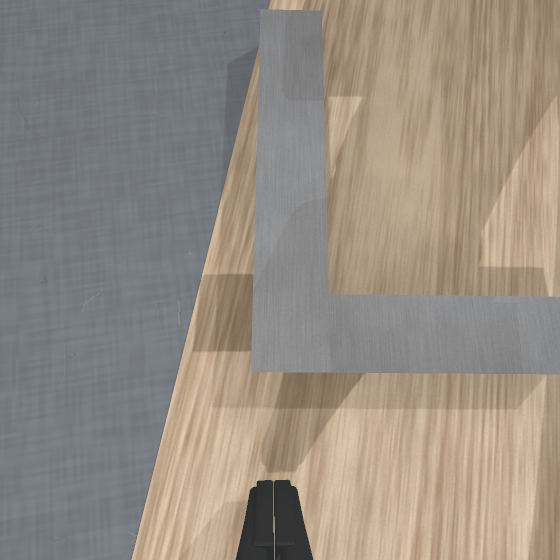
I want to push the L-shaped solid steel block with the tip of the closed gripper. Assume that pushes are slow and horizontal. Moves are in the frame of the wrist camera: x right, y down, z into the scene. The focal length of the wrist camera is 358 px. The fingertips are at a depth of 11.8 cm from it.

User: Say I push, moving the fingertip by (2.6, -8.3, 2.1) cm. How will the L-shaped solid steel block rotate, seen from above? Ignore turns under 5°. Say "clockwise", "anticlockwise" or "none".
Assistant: none

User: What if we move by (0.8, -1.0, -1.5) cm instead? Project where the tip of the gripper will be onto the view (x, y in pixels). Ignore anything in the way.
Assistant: (301, 489)

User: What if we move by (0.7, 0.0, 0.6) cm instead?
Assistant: (294, 484)
